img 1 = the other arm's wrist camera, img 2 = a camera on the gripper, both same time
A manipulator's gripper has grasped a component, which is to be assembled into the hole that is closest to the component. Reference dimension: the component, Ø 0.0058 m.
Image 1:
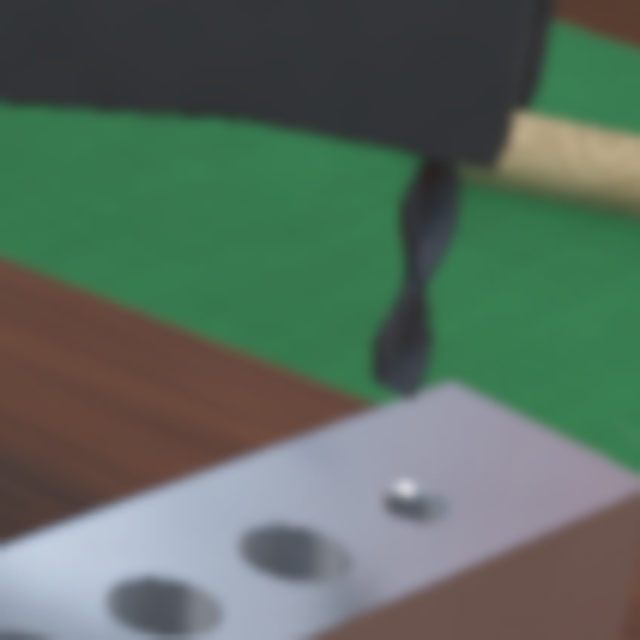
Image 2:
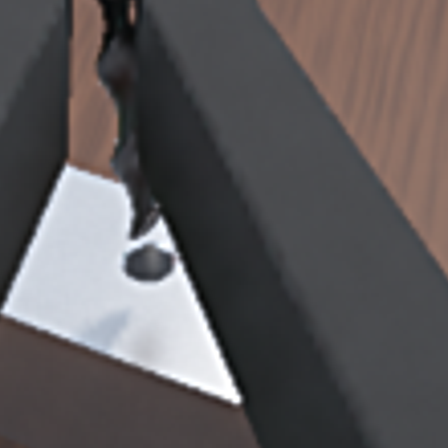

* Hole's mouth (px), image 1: [413, 504]
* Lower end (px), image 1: [394, 387]
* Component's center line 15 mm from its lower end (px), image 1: [423, 243]
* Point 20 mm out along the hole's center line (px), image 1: [448, 320]
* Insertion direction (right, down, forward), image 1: [-0.11, 0.92, 0.37]
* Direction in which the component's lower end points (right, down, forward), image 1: [-0.14, 0.94, 0.31]
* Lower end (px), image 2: [144, 224]
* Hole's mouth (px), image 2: [148, 261]
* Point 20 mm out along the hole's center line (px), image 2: [145, 152]
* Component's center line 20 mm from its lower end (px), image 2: [127, 103]
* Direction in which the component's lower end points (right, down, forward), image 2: [0.10, 0.83, 0.55]
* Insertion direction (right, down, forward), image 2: [0.03, 0.83, 0.56]
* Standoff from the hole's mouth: 11.6 mm
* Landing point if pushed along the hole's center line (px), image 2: [146, 285]
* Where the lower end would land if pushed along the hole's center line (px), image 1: [375, 492]
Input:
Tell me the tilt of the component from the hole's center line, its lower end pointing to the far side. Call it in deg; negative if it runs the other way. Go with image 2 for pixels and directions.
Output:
0
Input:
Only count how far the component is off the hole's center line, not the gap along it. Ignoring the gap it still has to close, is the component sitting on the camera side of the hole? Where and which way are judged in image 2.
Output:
Yes
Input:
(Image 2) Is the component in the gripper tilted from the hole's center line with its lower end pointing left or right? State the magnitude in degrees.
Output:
4° right
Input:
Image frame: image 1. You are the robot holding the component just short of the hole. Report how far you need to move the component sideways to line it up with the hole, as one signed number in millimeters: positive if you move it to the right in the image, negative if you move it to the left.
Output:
+3.9 mm
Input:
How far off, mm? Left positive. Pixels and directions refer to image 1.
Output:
3.9 mm
